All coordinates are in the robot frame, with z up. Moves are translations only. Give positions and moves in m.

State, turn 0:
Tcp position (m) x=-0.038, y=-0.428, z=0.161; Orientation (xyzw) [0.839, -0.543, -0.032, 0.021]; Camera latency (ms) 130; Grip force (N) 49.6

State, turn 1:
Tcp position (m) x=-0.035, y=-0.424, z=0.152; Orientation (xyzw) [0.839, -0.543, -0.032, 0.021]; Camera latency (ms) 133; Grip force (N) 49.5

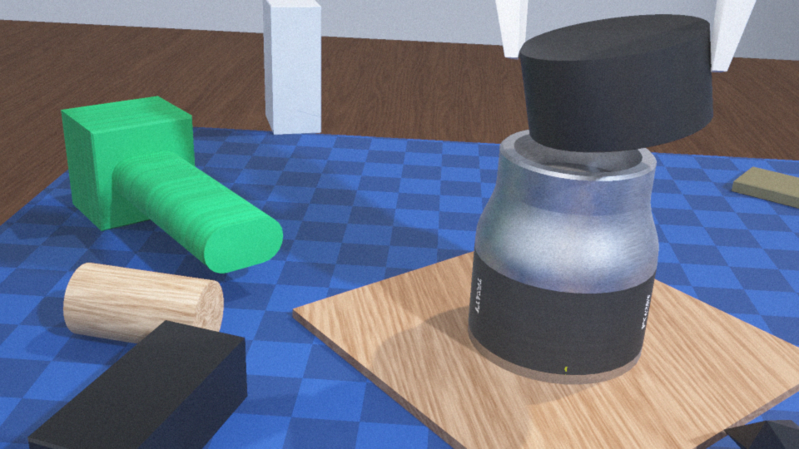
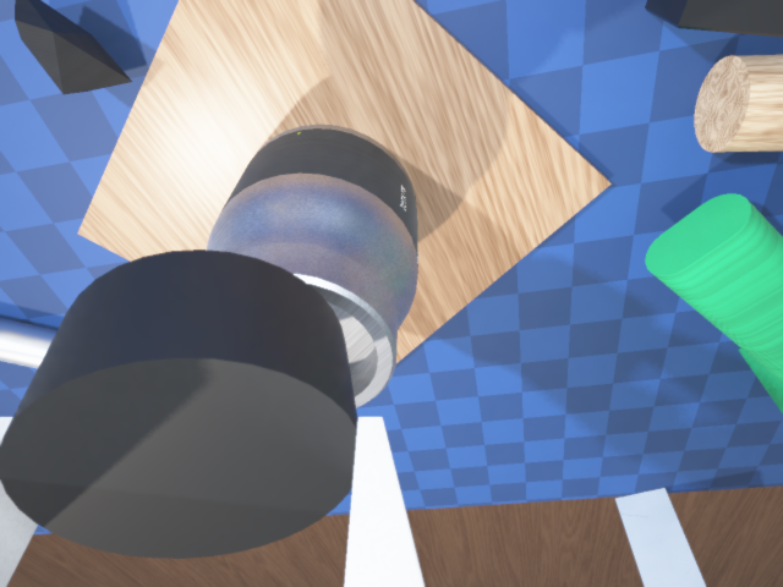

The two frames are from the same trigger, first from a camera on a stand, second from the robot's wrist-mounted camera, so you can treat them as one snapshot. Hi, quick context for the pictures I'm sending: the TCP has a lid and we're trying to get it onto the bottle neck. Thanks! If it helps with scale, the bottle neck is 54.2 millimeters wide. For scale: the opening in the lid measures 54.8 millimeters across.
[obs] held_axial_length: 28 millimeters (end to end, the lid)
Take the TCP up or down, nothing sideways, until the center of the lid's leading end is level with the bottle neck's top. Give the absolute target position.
x=-0.035, y=-0.424, z=0.136
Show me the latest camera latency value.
133 ms
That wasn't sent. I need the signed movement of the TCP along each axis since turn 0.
x=0.003, y=0.004, z=-0.009
